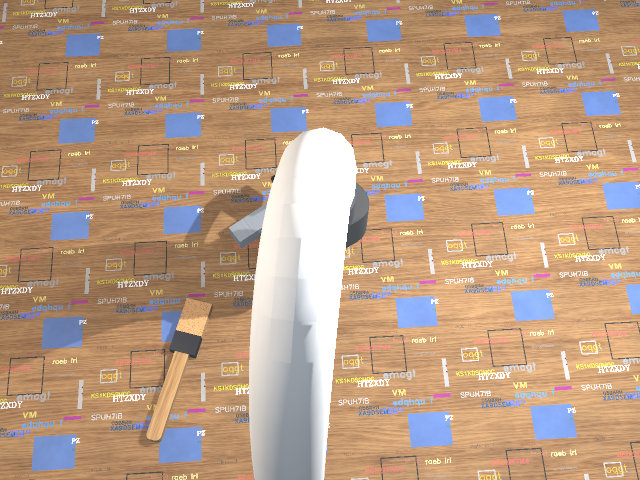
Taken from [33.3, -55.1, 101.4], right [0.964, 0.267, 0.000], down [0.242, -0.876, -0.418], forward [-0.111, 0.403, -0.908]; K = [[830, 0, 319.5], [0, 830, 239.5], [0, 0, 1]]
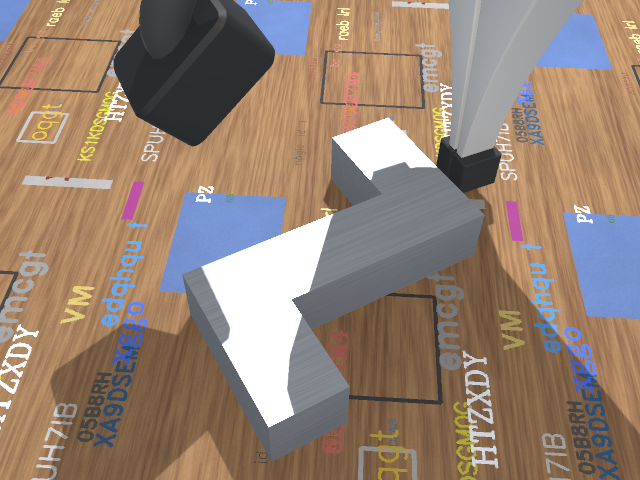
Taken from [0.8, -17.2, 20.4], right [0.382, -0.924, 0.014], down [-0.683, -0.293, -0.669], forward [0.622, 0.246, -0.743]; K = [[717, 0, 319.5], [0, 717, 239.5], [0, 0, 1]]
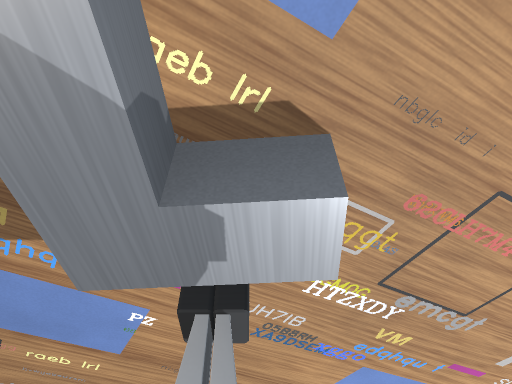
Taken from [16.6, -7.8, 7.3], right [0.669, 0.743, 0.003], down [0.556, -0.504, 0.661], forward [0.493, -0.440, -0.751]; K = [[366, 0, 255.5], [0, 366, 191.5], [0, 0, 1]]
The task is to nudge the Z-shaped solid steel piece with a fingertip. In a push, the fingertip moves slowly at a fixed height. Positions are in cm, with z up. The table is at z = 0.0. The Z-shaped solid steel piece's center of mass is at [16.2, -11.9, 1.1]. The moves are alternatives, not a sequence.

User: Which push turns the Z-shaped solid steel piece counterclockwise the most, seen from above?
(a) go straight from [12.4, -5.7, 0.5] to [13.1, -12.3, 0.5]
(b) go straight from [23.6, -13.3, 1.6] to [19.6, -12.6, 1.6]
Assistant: (a)

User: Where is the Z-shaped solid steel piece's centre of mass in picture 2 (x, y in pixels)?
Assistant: [338, 264]
